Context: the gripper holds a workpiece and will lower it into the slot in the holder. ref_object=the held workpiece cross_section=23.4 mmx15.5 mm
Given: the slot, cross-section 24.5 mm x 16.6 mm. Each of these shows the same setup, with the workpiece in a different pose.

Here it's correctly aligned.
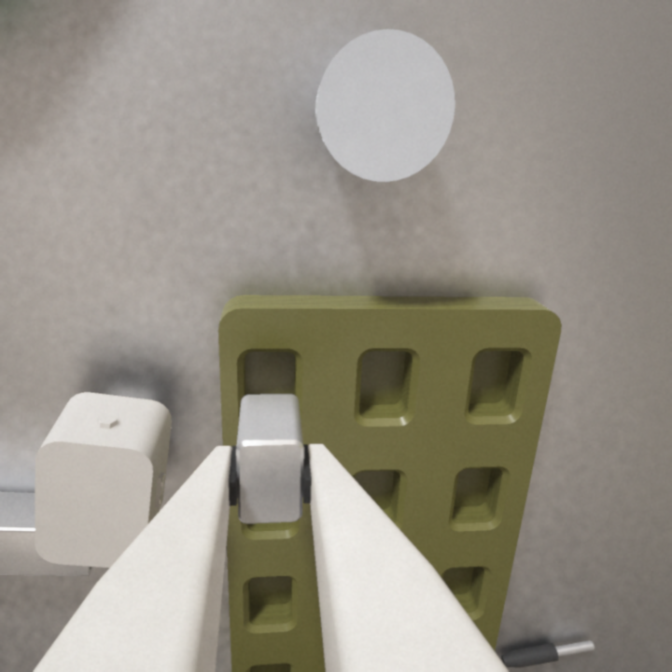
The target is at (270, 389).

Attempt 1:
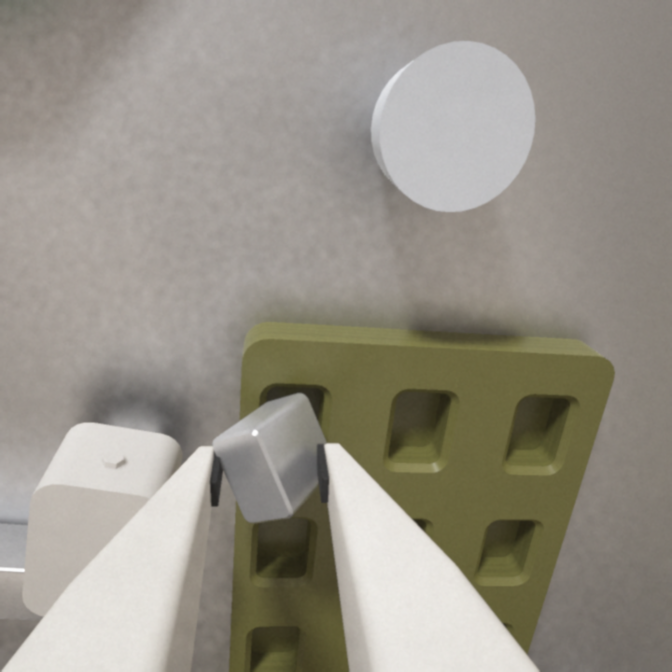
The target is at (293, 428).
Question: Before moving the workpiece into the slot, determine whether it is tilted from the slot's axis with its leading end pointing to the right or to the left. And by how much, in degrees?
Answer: right, 32 degrees
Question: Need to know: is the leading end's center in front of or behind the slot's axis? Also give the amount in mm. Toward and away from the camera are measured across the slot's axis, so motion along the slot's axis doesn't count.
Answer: in front, 2 mm
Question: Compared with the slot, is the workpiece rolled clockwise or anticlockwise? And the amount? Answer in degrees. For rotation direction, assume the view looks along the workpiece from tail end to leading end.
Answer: anticlockwise, 31 degrees
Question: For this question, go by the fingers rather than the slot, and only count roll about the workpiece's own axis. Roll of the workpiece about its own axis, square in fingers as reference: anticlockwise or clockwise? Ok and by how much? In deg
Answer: anticlockwise, 27 degrees
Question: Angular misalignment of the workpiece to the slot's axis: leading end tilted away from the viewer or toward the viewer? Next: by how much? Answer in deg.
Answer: away, 6 degrees
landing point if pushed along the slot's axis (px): (298, 422)
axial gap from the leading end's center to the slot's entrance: 7 mm

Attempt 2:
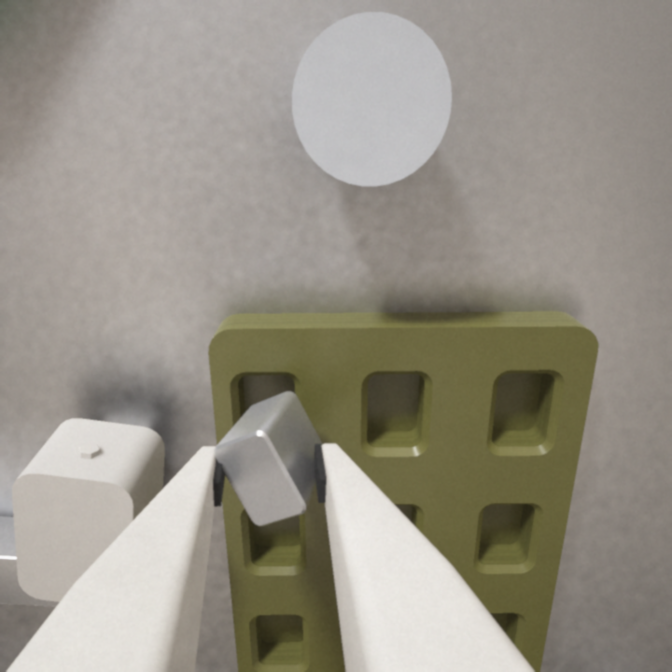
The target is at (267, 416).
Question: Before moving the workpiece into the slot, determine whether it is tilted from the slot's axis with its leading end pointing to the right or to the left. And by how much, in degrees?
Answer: right, 14 degrees
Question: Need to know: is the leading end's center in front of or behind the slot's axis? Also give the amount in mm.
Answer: in front, 1 mm
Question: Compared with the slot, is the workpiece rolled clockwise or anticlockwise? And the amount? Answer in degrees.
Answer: anticlockwise, 27 degrees
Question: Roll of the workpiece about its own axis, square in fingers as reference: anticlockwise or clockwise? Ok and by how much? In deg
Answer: anticlockwise, 29 degrees
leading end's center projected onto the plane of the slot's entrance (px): (291, 416)
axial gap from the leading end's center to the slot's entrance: 10 mm

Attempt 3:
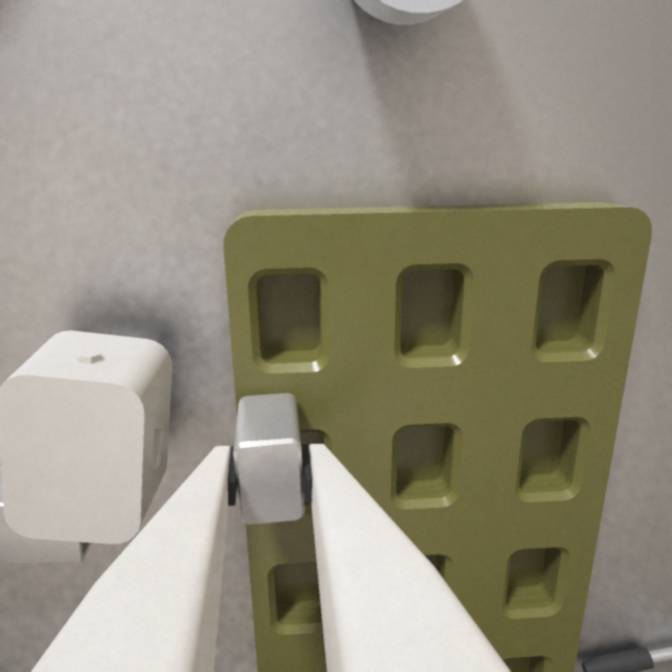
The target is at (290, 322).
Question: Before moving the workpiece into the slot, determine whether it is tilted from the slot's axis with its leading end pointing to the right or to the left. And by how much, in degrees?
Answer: left, 2 degrees
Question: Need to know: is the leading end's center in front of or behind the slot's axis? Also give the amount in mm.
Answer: behind, 32 mm
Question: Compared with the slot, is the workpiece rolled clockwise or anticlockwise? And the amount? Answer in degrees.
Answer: anticlockwise, 1 degree
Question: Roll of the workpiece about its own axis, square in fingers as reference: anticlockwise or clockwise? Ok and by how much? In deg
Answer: anticlockwise, 4 degrees
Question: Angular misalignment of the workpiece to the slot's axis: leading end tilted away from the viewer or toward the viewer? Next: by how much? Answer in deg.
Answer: toward, 2 degrees
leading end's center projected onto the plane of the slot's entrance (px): (270, 429)
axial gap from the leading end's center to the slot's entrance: 1 mm
